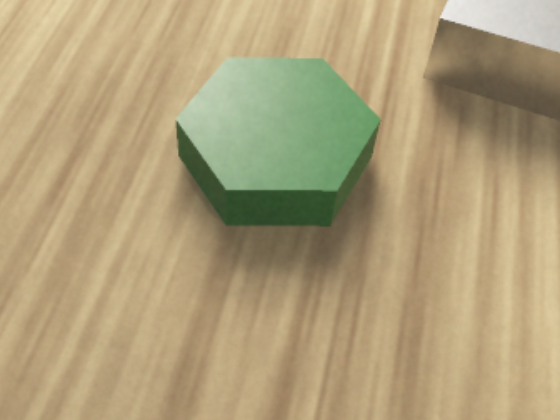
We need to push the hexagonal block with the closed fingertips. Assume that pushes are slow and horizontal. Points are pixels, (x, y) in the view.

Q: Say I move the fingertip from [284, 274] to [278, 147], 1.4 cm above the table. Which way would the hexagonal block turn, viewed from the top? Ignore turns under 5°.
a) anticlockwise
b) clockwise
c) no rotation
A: c
